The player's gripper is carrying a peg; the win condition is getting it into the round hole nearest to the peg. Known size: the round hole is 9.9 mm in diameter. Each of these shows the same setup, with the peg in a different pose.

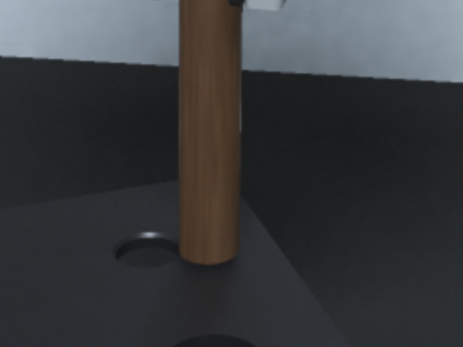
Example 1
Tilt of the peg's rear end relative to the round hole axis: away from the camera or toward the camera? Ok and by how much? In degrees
Toward, 1°

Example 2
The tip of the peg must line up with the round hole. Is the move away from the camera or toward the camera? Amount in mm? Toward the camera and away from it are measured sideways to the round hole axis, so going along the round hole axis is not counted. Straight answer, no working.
Away, 2.6 mm

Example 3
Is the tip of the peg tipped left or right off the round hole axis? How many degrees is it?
Left, 1°

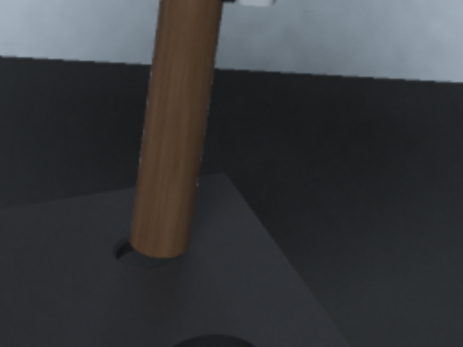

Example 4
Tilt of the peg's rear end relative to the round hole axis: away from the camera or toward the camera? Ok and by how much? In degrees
Toward, 2°

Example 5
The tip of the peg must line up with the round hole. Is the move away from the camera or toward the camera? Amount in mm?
Toward, 0.8 mm

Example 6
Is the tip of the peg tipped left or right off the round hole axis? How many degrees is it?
Left, 7°

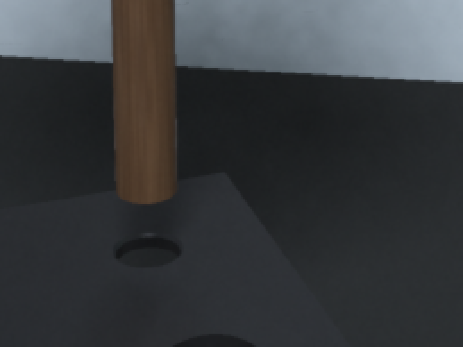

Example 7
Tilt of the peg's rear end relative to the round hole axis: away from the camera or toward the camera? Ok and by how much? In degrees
0°

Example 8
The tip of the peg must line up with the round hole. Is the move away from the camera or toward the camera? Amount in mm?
0.0 mm

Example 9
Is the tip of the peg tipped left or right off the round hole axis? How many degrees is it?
0°

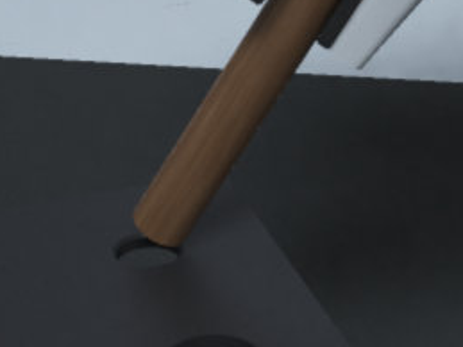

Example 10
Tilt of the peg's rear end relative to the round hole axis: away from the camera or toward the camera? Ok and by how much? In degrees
Toward, 9°

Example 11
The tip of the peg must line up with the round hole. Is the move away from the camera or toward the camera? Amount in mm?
Toward, 1.4 mm

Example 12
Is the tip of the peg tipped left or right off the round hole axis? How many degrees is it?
Left, 28°

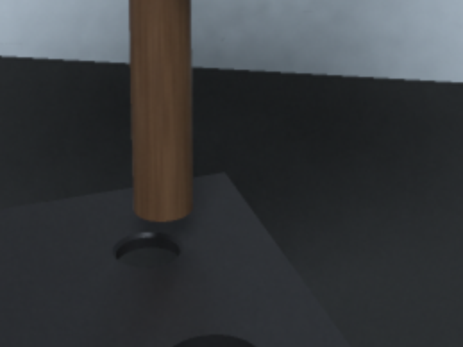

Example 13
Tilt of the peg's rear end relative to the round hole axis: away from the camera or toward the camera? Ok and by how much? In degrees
0°

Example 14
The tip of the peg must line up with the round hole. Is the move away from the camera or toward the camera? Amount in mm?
Toward, 4.3 mm

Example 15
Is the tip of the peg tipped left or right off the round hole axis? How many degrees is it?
0°

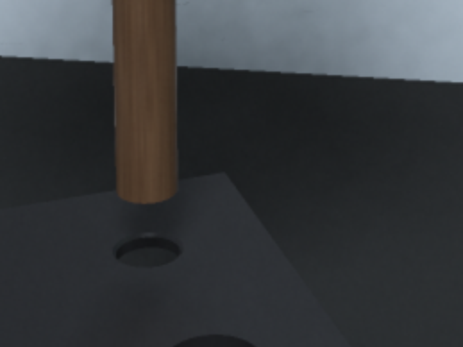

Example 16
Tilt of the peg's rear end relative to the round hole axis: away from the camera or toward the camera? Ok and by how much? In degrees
0°

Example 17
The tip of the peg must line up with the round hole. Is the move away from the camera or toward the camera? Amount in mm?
Toward, 0.2 mm

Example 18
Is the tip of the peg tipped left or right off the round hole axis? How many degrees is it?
0°

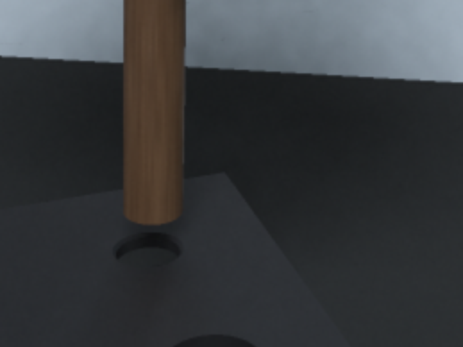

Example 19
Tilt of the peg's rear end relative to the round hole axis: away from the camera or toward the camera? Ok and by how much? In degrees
0°

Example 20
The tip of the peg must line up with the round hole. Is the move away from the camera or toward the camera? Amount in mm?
Toward, 3.7 mm

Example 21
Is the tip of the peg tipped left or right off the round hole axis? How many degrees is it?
Left, 1°

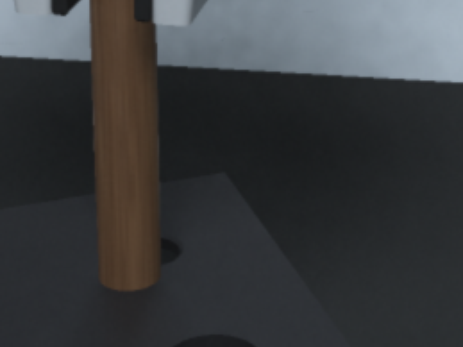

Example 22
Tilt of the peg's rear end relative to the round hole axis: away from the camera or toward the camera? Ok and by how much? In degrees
0°

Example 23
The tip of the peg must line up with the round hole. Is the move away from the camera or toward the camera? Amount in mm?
Away, 7.7 mm

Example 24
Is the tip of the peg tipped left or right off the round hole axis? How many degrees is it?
0°
